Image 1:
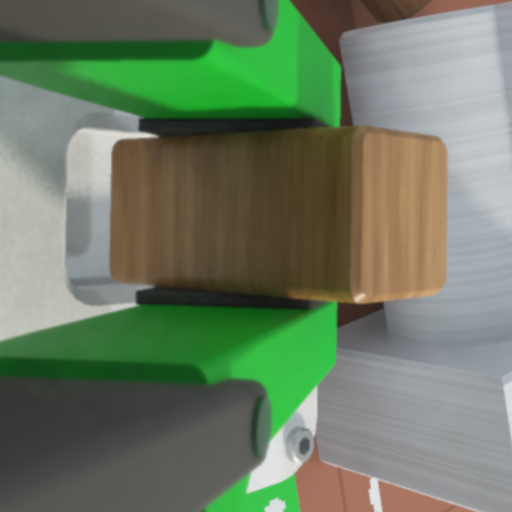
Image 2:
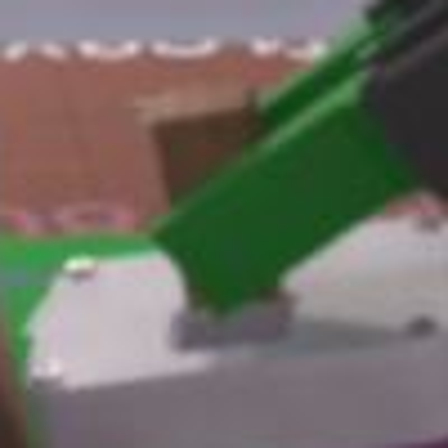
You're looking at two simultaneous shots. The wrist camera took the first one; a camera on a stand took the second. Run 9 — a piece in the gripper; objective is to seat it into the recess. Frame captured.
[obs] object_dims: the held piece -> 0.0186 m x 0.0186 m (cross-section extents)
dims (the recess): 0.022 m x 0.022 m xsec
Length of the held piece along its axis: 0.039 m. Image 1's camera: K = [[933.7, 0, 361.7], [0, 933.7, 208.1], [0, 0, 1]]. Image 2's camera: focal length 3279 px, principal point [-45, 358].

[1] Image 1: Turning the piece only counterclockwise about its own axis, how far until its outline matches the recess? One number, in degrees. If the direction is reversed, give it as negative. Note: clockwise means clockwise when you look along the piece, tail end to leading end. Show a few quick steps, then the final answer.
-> Across its leading end, its midline runs from [160, 274] to [162, 148]
Matched to the recess, that would run from [160, 274] to [162, 148]
So it's rolled about 0°
Answer: 0
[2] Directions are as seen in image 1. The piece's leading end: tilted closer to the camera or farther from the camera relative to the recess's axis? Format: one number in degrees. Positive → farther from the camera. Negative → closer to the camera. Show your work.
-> Leading end at [161, 211]
30 mm back along its center line: [339, 214]
If it were straight, that would be at [338, 214]
The difference has a component of 0.4 px farther from the camera
At about 5.24 px/mm, that's 0.4 / 5.24 = 0.1 mm
Its tail end leans asin(0.1 / 30) = 0° that way
Answer: 0
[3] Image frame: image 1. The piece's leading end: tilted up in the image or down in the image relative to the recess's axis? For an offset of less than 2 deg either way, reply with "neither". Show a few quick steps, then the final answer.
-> Leading end at [161, 211]
30 mm back along its center line: [339, 214]
If it were straight, that would be at [338, 214]
The difference has a component of 0.5 px up in the image
At about 8.64 px/mm, that's 0.5 / 8.64 = 0.1 mm
Its tail end leans asin(0.1 / 30) = 0° that way
Answer: neither
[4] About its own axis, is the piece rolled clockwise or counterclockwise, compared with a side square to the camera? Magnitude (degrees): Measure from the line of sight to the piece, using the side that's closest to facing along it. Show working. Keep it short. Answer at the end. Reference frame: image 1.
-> Across its leading end, its midline runs from [160, 274] to [162, 148]
Square to the camera, that would run from [160, 274] to [162, 148]
So it's rolled about 0°
Answer: 0 deg
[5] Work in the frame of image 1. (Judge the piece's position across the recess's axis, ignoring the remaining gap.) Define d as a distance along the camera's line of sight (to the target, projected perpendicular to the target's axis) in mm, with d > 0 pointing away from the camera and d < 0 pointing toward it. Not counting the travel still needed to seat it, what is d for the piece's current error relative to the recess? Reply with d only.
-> -1.7
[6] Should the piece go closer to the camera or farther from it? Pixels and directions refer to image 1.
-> Farther
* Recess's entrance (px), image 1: [141, 209]
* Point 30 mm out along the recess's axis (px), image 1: [307, 212]
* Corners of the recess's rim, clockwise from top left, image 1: [76, 124], [199, 137], [197, 284], [73, 293]
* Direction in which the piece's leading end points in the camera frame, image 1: [-0.81, -0.01, 0.58]
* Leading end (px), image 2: [237, 291]
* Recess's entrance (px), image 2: [234, 321]
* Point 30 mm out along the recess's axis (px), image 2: [207, 177]
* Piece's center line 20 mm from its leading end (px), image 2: [219, 194]
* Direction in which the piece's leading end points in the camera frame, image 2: [0.20, 0.91, 0.36]
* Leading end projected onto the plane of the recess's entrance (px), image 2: [242, 320]
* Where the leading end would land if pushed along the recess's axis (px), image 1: [131, 211]
